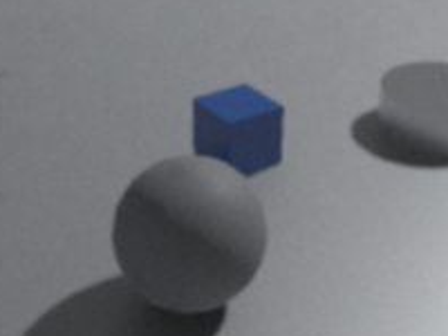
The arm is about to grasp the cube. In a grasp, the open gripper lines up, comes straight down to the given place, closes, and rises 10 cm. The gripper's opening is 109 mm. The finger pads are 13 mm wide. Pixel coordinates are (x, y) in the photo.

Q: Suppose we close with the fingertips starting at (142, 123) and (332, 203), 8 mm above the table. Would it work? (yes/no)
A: yes
